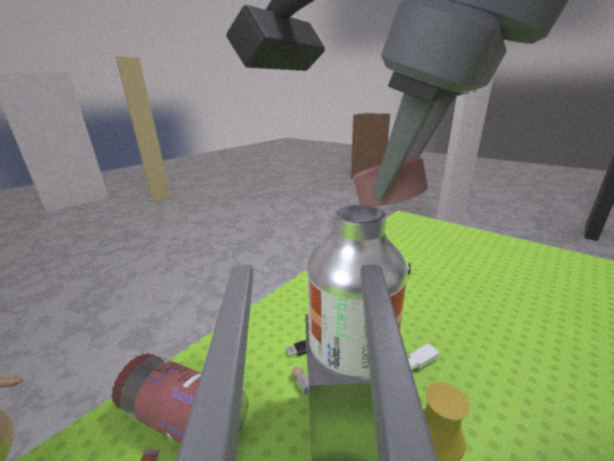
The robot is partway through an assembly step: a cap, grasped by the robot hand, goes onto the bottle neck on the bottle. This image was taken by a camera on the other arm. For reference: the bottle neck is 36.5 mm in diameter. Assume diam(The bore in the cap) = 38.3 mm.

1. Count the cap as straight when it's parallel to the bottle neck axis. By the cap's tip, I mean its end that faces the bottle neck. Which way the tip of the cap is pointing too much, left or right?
It points too much to the right.
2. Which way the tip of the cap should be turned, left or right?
It should be turned to the left.
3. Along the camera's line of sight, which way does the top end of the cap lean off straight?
Away from the camera
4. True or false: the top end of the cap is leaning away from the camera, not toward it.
True
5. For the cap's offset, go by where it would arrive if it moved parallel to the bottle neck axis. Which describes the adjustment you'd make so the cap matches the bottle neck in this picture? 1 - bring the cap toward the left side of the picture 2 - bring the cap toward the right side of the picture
1
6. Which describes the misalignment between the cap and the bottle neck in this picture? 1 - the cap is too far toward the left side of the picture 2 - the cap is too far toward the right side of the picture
2
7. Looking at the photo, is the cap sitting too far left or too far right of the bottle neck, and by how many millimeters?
Too far right, 20.9 mm
